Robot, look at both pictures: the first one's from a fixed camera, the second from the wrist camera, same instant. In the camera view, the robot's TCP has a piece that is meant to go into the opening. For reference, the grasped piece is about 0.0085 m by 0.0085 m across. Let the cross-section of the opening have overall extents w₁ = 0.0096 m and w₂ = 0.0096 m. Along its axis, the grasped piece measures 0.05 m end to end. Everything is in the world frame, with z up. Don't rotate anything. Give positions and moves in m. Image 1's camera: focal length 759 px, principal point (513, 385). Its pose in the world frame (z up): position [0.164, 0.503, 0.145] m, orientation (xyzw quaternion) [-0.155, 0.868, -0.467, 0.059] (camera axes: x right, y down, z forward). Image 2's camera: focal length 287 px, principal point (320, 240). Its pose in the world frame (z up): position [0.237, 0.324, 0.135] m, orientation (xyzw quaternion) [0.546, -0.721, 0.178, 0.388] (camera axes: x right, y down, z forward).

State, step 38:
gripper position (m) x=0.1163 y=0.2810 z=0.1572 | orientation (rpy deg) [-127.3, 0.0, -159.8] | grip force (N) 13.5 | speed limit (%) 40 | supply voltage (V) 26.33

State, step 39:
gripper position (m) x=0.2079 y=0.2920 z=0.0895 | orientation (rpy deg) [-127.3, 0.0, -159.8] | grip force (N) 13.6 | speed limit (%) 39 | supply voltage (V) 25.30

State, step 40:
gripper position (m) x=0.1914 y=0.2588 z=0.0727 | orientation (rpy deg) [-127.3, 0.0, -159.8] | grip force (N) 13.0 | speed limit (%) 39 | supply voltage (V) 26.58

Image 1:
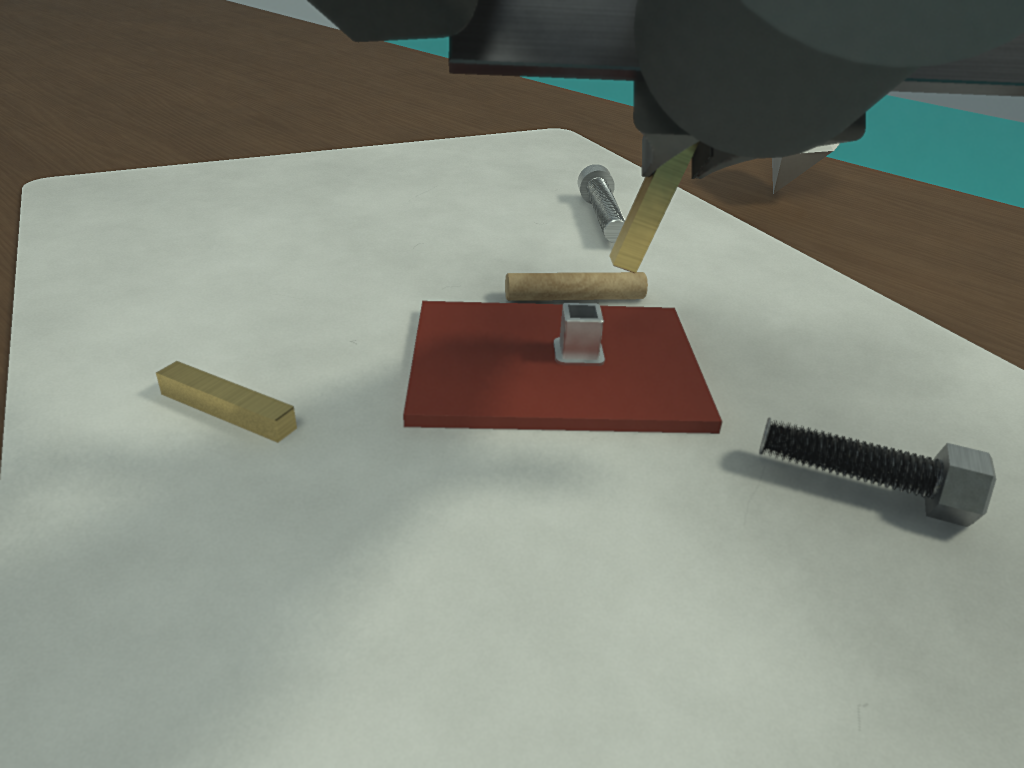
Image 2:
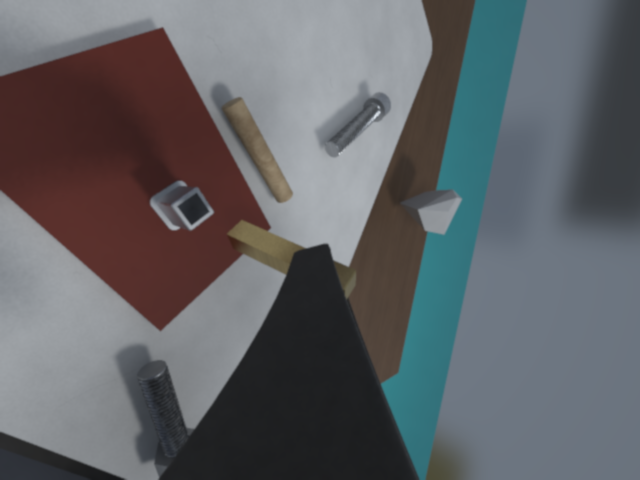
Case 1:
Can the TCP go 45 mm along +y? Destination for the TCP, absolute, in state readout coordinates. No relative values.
x=0.1914 y=0.3038 z=0.0727
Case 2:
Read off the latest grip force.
13.0 N
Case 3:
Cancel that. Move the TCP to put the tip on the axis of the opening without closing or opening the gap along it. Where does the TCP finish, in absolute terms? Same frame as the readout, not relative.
x=0.2017 y=0.2654 z=0.0727
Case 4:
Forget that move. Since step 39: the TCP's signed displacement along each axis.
x=-0.0165 y=-0.0332 z=-0.0168
